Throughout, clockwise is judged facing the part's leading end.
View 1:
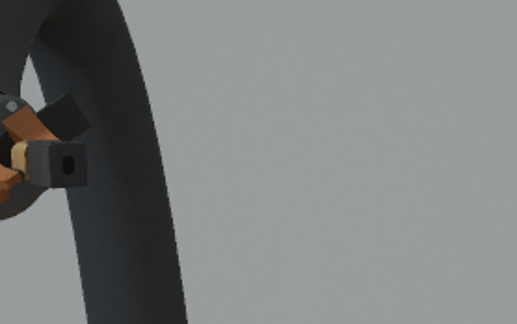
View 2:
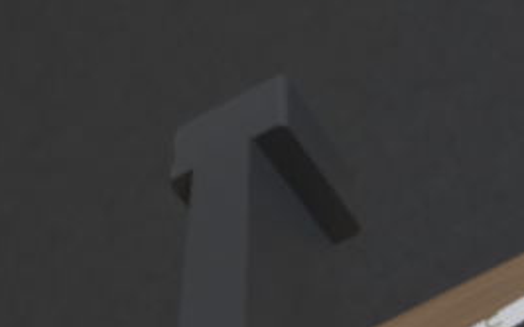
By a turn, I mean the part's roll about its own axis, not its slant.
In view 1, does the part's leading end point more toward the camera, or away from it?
toward
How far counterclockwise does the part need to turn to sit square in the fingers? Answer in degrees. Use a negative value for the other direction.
30.1
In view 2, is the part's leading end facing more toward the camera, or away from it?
away
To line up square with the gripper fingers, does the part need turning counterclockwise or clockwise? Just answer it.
counterclockwise
